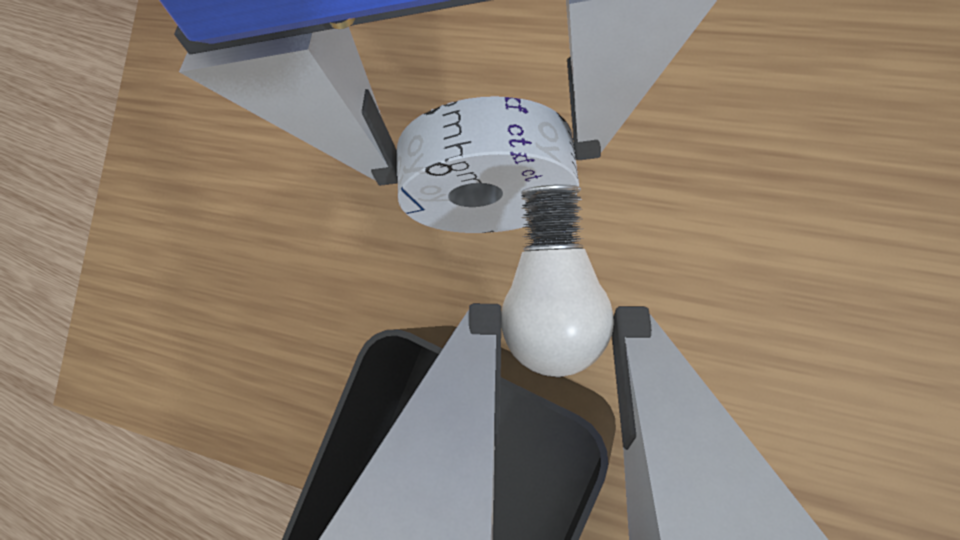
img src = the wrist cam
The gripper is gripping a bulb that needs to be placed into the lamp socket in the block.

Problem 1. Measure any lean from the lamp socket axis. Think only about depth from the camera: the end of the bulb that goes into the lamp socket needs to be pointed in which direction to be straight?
Away from the camera
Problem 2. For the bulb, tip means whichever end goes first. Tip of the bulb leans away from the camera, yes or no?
No
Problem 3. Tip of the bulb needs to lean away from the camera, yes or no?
Yes
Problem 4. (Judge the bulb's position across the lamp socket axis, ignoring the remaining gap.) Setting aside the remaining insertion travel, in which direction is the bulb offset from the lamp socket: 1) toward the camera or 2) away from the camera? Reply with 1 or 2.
1
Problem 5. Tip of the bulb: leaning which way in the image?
Right
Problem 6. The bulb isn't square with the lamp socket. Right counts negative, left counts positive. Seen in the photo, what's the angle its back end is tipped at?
3°
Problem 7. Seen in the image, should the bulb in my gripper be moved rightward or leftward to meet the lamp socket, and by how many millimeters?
Leftward, 18.9 mm
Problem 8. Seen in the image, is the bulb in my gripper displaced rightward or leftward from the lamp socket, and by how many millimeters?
Rightward, 18.9 mm
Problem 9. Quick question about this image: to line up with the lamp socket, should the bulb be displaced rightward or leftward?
It should be displaced leftward.
